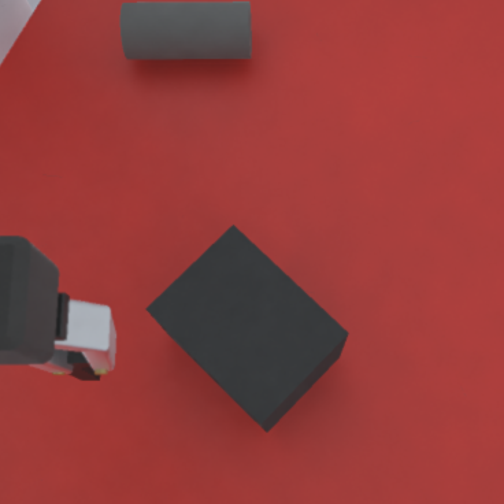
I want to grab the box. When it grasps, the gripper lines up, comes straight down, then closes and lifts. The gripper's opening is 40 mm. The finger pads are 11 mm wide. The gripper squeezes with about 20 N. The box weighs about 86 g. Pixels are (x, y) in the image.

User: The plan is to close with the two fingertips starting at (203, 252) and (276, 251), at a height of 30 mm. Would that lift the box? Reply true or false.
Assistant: false
